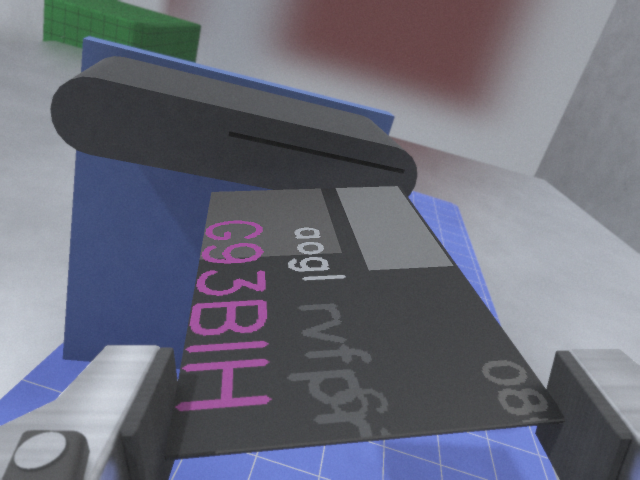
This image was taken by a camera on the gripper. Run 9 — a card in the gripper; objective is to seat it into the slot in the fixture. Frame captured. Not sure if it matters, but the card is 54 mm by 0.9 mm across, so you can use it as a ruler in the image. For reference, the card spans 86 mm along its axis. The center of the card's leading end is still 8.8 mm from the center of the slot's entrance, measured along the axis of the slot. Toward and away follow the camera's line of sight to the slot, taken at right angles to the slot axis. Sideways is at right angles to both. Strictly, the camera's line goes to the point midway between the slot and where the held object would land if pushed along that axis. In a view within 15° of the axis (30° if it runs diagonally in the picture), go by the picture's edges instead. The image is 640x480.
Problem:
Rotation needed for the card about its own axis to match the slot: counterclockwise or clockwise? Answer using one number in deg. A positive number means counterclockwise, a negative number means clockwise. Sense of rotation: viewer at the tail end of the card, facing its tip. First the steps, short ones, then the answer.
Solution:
Across its tip, its midline runs from [216, 193] to [395, 187]
Matched to the slot, that would run from [217, 171] to [390, 207]
So it's rolled about 15° counterclockwise
Answer: -15
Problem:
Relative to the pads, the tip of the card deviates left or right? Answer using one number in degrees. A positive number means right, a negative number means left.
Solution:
-7
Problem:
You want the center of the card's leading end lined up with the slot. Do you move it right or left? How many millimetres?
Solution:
Right, 8.1 mm
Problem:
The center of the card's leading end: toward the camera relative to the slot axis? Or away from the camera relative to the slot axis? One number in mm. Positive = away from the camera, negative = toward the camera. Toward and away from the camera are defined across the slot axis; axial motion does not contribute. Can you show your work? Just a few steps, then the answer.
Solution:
Tip at [308, 190], slot at [321, 153]
Gap along the axis ≈ 8.8 mm
Pushed straight in, it lands at [303, 179]
Its miss has a component of 14.9 px away from the camera
Scale that way ≈ 3.16 px/mm
Offset = 14.9 / 3.16 = 4.7 mm
Answer: 4.7
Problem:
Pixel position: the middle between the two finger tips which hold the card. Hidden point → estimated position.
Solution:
[362, 391]
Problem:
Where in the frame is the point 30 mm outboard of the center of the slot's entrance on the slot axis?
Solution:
[343, 190]
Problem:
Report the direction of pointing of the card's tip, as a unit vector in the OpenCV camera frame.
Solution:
[-0.13, -0.47, 0.87]
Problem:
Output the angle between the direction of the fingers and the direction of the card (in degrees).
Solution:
8 degrees
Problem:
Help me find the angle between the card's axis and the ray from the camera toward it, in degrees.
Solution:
23 degrees
